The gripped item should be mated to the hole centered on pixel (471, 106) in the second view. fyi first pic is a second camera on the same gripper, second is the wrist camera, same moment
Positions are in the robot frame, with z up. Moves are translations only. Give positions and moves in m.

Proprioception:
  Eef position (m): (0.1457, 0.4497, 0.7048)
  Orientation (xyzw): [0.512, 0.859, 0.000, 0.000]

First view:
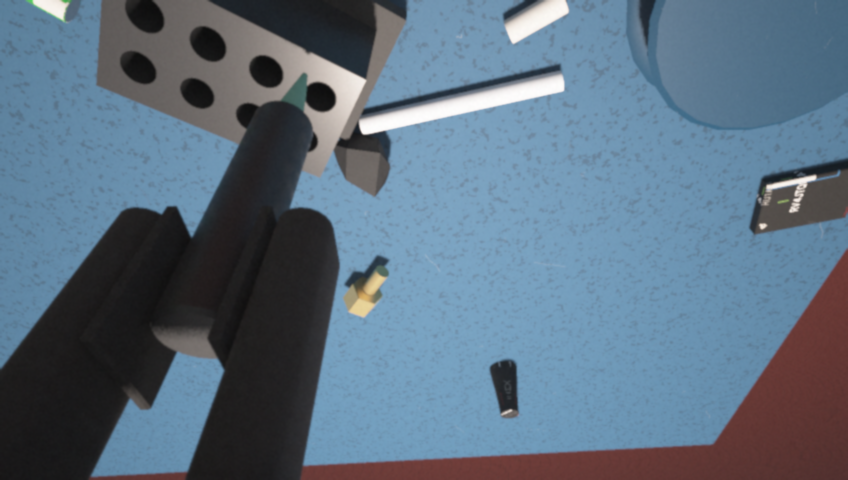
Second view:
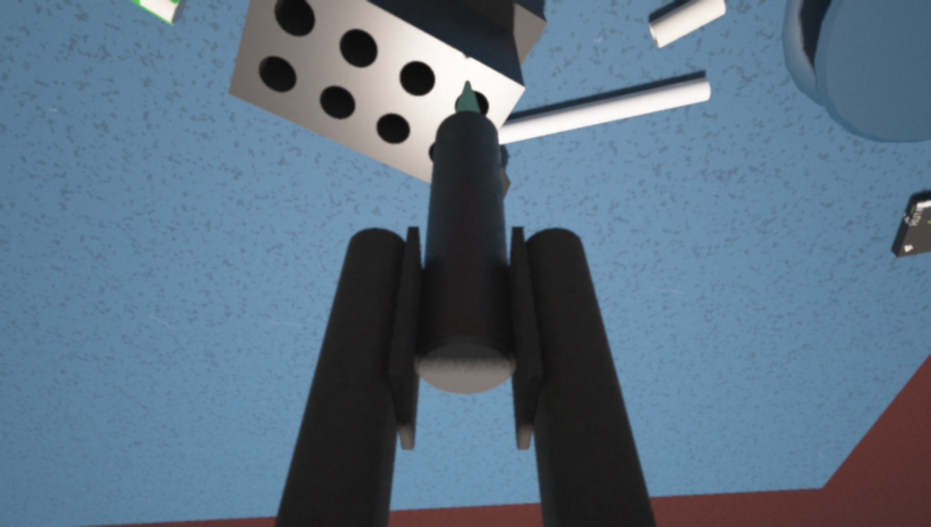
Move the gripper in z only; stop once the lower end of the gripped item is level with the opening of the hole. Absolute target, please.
(0.1457, 0.4497, 0.6931)
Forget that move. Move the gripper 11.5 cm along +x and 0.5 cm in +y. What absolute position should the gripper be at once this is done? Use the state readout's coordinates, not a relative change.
(0.2607, 0.4547, 0.7048)
